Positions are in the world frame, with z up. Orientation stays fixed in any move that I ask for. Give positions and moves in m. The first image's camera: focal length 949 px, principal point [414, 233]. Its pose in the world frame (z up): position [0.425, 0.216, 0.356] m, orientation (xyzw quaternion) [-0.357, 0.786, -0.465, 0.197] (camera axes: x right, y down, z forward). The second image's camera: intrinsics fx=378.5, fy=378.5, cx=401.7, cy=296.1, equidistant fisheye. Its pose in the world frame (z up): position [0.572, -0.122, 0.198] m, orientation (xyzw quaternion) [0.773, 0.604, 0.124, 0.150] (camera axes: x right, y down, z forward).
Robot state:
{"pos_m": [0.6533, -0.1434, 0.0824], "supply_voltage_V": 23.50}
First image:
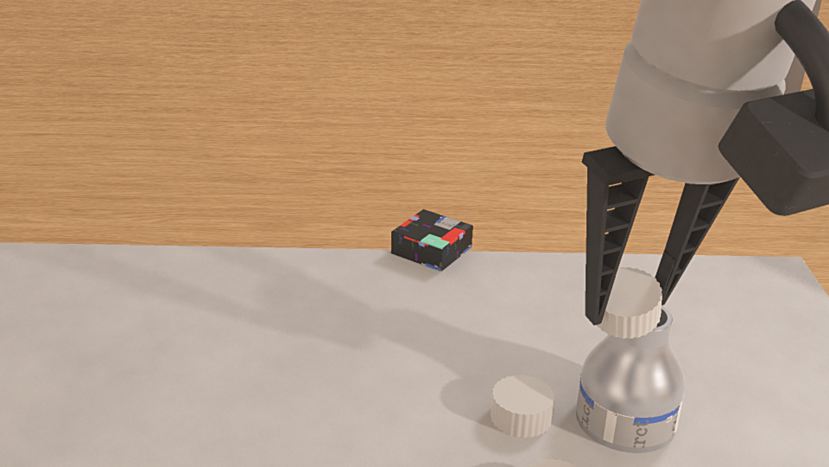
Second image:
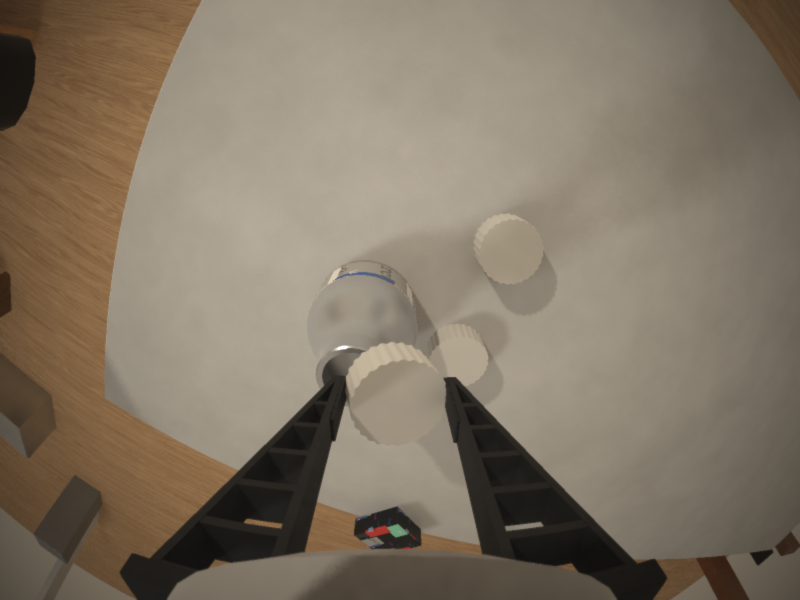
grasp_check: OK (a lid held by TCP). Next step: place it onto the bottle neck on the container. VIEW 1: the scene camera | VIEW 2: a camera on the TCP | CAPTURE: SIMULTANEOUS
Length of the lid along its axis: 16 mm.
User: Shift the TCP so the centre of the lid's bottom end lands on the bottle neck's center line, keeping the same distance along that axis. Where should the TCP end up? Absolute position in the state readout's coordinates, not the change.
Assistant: [0.6523, -0.1590, 0.0824]
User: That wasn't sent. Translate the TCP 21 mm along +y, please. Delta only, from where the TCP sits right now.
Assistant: [0.0000, 0.0210, 0.0000]
